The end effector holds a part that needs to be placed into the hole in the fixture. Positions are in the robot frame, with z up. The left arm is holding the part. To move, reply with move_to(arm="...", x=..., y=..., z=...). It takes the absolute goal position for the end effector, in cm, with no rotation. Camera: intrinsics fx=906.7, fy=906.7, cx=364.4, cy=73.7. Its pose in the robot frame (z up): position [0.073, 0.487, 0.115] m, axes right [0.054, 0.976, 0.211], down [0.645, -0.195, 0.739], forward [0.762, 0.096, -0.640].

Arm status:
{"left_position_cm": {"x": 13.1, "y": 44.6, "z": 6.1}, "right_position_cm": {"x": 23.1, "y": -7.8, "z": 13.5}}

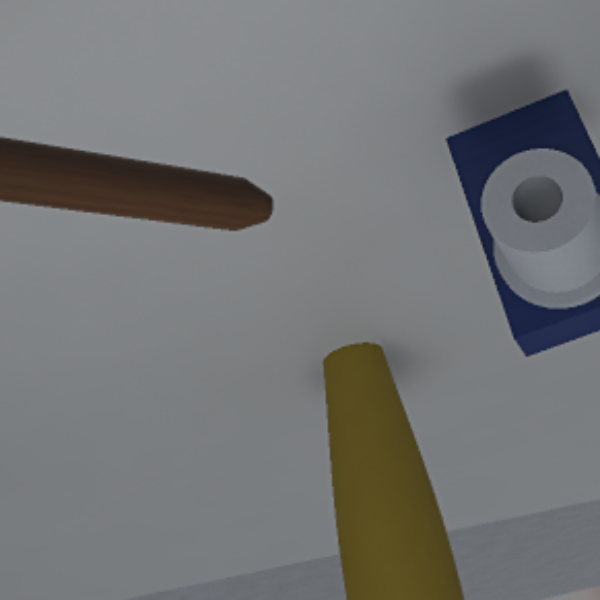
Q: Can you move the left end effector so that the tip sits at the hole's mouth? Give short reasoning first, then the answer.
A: Now at {"x": 13.1, "y": 44.6, "z": 6.1}
Move by {"x": 3.5, "y": 3.8, "z": -1.5}
x: 13.1 + 3.5 = 16.6
y: 44.6 + 3.8 = 48.4
z: 6.1 - 1.5 = 4.6
Answer: move_to(arm="left", x=16.6, y=48.4, z=4.6)
